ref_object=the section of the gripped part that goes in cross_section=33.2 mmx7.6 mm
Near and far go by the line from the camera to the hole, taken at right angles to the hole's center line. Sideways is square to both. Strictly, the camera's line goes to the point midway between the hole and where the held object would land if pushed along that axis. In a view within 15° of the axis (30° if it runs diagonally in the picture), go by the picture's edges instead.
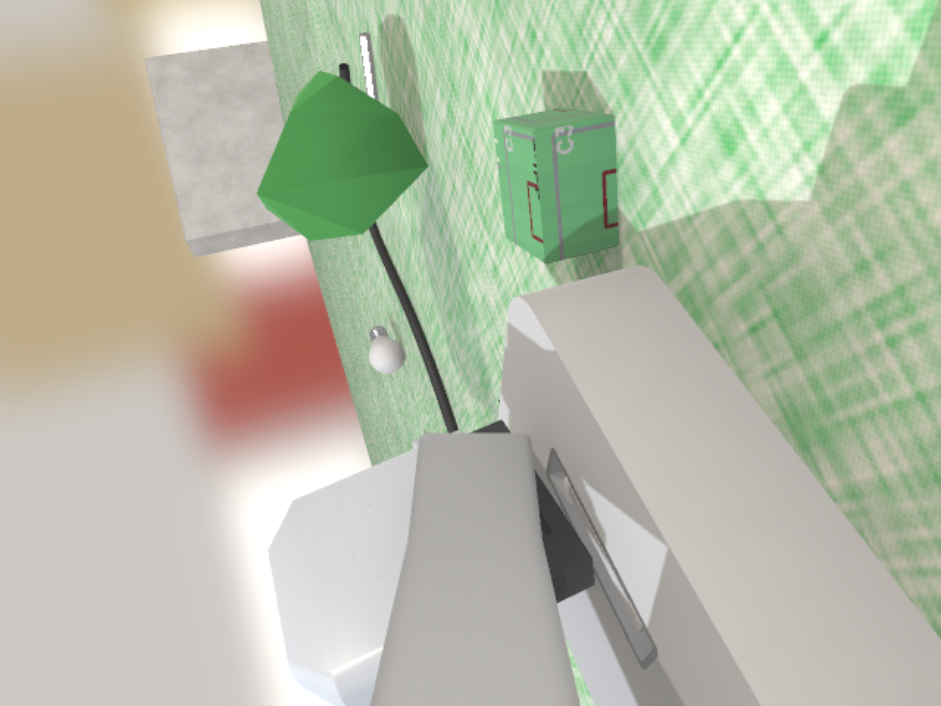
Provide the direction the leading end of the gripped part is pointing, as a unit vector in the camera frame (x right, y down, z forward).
[0.91, -0.36, 0.20]
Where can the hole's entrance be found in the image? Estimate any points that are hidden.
[595, 551]
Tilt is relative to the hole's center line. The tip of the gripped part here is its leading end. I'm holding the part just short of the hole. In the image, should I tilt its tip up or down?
Down
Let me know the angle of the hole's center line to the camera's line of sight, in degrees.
72 degrees
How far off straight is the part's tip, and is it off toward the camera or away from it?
4°, toward the camera
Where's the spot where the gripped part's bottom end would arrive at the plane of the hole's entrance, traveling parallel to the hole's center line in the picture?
[563, 487]
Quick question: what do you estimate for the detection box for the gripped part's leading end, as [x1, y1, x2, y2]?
[501, 418, 595, 585]
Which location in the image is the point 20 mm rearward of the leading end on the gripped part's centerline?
[437, 543]
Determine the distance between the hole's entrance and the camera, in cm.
11.2 cm
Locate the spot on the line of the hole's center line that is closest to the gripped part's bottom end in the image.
[575, 558]
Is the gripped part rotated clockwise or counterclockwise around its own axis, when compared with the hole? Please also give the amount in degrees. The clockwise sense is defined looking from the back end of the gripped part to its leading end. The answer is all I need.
counterclockwise, 14 degrees
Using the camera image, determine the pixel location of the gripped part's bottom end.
[544, 494]
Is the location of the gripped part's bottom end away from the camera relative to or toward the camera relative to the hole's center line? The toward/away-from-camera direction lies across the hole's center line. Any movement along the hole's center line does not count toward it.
away
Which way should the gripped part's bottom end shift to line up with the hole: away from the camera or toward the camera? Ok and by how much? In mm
toward, 4 mm
